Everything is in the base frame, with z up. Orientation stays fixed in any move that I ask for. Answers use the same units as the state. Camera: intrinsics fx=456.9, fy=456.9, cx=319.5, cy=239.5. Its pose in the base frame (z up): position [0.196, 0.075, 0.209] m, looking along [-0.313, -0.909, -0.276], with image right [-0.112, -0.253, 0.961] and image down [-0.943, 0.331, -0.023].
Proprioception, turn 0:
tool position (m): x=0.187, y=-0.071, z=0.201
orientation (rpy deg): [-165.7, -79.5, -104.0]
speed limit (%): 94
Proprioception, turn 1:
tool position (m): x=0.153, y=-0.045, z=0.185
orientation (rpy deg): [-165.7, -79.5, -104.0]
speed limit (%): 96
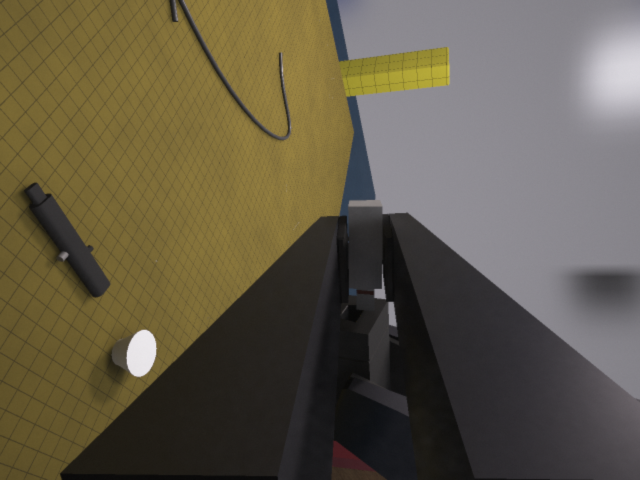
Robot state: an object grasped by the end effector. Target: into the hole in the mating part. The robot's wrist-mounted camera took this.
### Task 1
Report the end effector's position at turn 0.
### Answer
x=0.187, y=-0.071, z=0.201
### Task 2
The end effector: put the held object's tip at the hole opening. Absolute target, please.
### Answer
x=0.152, y=-0.044, z=0.181
